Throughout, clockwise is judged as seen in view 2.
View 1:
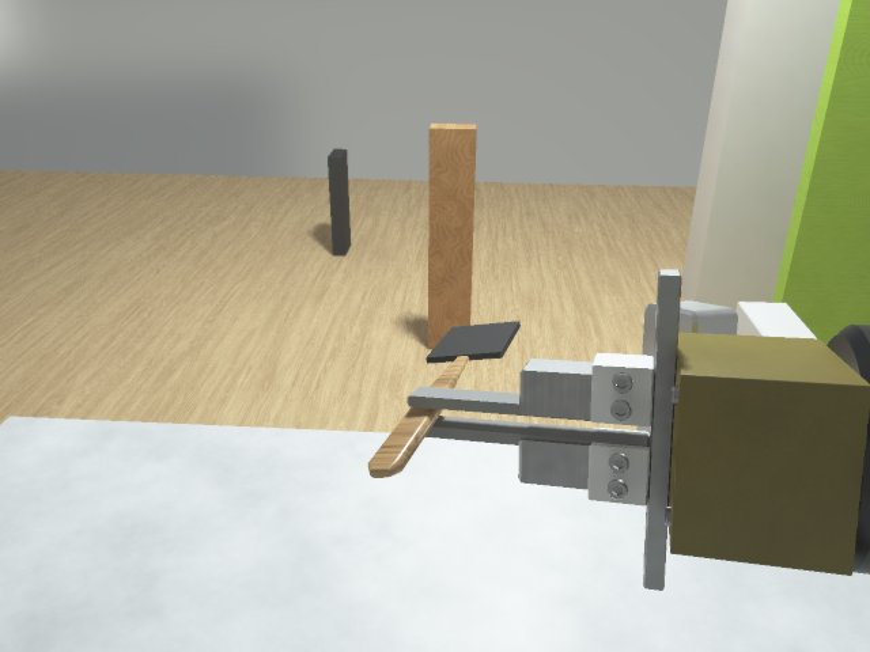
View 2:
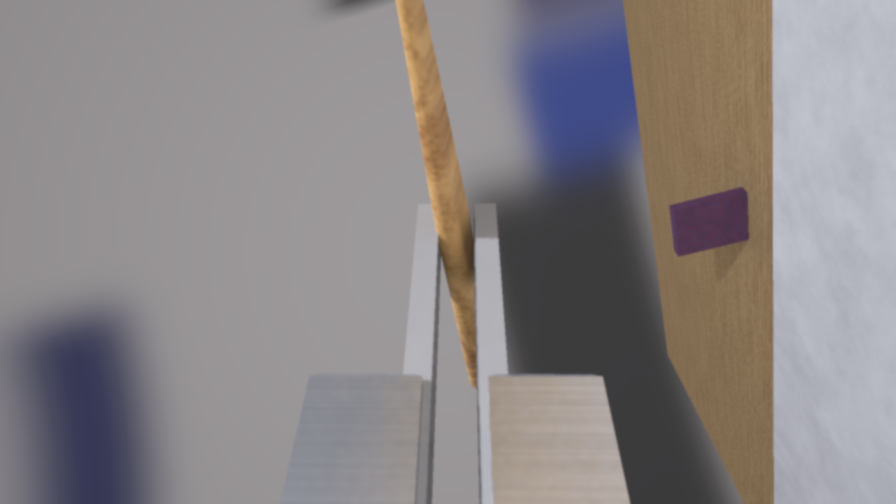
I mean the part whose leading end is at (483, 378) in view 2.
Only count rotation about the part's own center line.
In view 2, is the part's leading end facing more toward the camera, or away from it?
Away
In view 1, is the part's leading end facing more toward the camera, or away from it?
Toward
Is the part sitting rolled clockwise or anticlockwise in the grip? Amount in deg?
Clockwise, 8 degrees
